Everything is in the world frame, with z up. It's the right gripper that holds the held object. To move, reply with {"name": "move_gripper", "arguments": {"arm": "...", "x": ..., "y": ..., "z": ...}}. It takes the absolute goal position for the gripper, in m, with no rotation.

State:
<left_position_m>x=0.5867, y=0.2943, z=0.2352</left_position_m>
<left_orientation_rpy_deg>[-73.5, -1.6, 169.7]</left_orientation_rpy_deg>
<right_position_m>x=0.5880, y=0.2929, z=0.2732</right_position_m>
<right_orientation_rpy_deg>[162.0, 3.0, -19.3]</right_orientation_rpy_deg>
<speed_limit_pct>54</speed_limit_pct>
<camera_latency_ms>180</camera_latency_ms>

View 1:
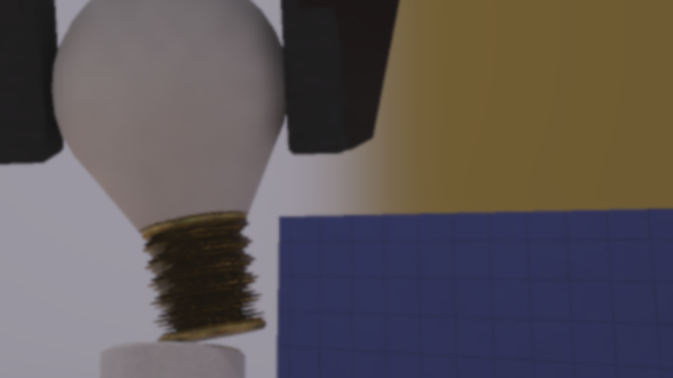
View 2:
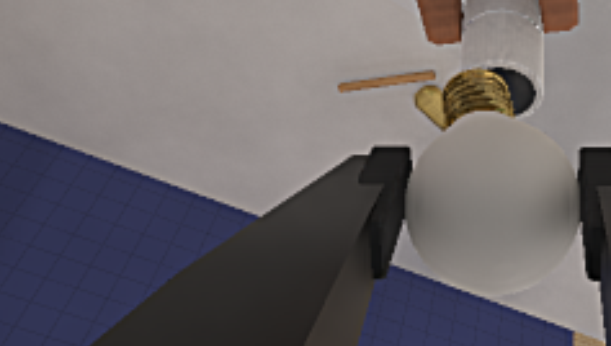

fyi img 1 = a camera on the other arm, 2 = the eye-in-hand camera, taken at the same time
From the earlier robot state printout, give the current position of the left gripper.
x=0.5867, y=0.2943, z=0.2352
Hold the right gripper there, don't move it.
{"name": "move_gripper", "arguments": {"arm": "right", "x": 0.5880, "y": 0.2929, "z": 0.2732}}
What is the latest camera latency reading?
180 ms
